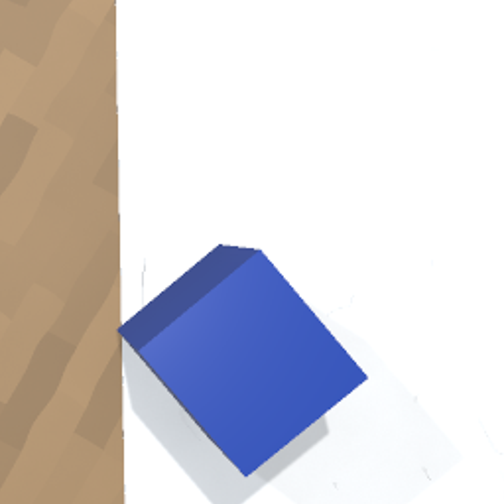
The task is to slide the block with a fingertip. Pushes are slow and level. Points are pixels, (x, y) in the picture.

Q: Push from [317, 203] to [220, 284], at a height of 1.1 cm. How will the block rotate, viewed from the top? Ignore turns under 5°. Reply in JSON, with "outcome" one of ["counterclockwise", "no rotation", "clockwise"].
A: {"outcome": "counterclockwise"}
